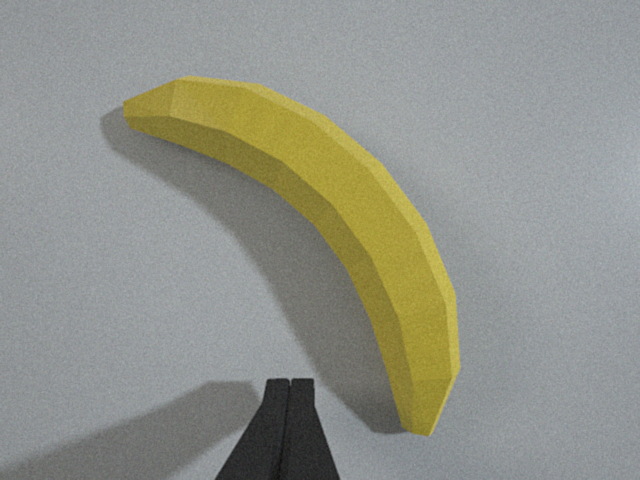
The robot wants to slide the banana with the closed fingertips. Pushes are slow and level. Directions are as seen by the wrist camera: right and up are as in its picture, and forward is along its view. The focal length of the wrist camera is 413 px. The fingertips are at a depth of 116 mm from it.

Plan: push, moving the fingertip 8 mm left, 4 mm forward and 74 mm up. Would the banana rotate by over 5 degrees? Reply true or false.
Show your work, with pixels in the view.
The push goes from (291, 396) to (265, 135).
In the view, it goes mostly up.
The center of mass is at (328, 212).
The push's line passes left of the center of mass.
Pushing up, left of the center of mass, turns it clockwise.
Answer: true
